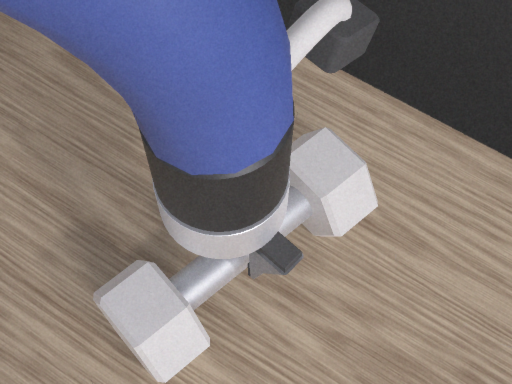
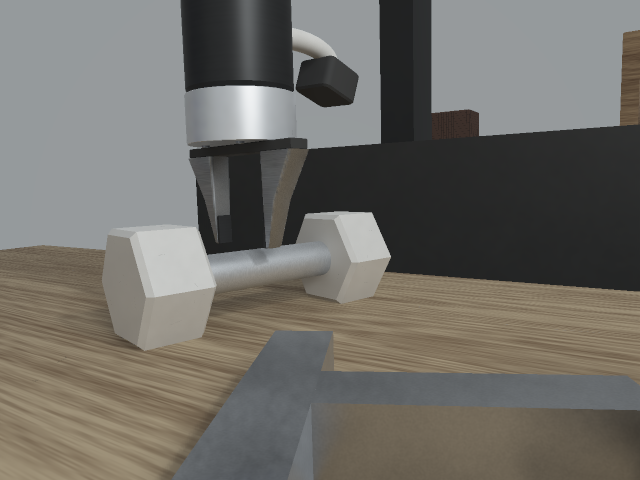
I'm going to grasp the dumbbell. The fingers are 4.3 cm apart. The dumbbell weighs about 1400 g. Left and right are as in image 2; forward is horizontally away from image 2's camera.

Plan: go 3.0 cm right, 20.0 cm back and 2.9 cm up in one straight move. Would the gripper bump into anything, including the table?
No
